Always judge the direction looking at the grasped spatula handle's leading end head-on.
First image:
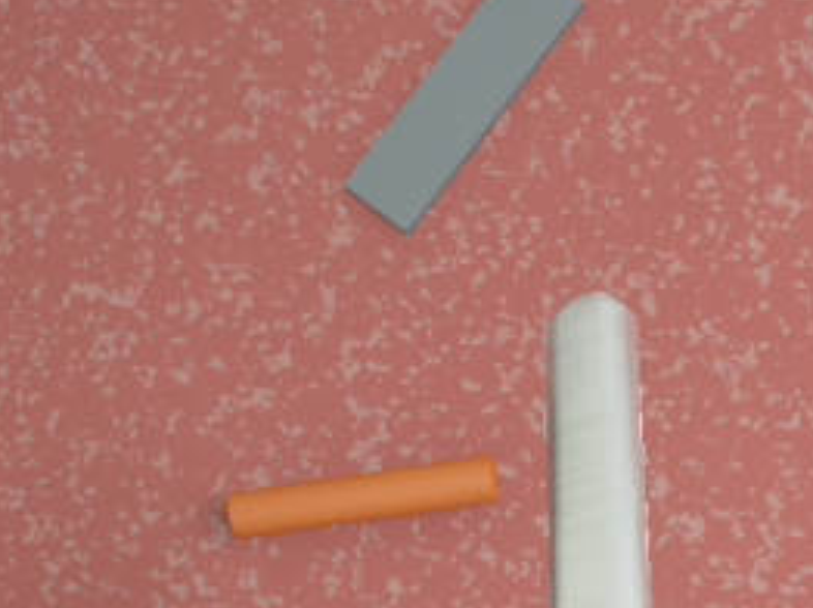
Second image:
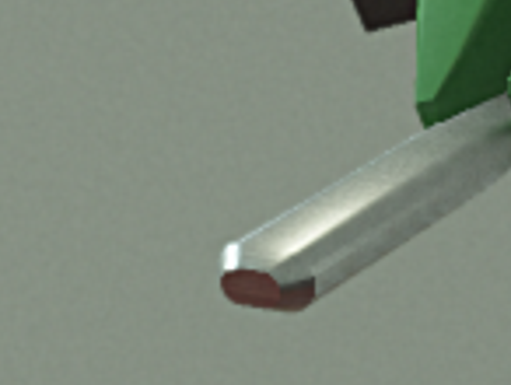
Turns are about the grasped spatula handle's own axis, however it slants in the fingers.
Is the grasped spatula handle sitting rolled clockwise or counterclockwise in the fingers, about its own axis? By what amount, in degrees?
clockwise, 20°
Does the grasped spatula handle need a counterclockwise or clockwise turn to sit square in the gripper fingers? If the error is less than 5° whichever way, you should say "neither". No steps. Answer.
counterclockwise
